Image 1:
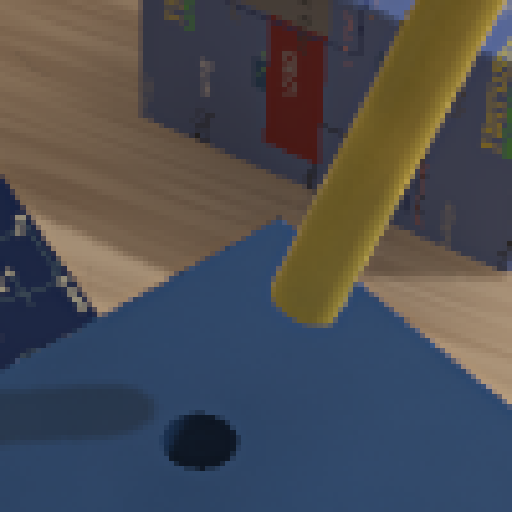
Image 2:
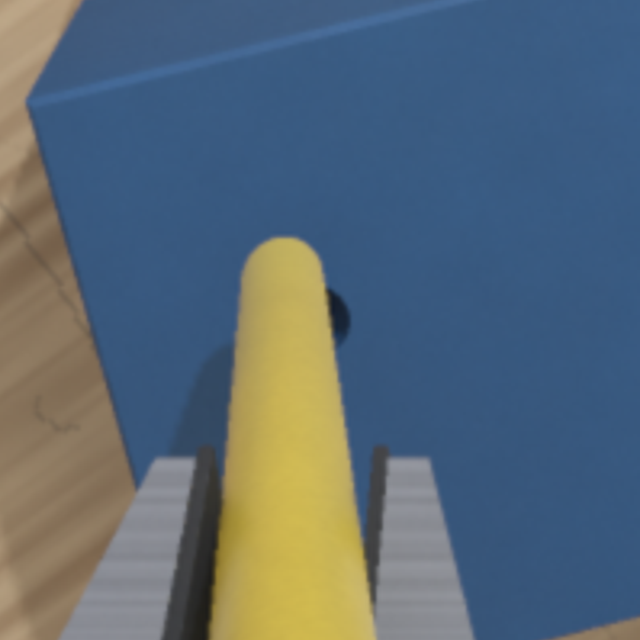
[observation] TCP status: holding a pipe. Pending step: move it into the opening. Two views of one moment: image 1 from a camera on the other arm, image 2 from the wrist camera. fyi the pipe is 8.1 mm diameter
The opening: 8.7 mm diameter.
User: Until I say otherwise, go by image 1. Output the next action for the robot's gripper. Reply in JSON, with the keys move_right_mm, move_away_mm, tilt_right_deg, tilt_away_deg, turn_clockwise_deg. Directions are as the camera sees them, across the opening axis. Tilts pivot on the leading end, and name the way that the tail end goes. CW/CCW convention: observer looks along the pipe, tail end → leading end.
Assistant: {"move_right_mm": -11.1, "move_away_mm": -7.6, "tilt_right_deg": -19, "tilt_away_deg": -4, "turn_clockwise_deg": 0}
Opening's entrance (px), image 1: (199, 441)
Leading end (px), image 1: (304, 300)
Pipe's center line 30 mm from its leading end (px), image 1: (411, 93)
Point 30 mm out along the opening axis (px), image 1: (202, 247)
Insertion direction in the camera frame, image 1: [0.01, 0.70, 0.71]
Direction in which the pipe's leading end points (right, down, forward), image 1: [-0.31, 0.69, 0.65]
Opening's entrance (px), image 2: (310, 321)
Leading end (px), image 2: (282, 279)
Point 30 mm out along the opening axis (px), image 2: (285, 493)
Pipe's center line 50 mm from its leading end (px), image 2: (285, 406)
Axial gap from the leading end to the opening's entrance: 15.6 mm
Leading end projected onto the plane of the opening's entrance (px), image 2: (296, 206)
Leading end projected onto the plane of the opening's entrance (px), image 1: (298, 396)
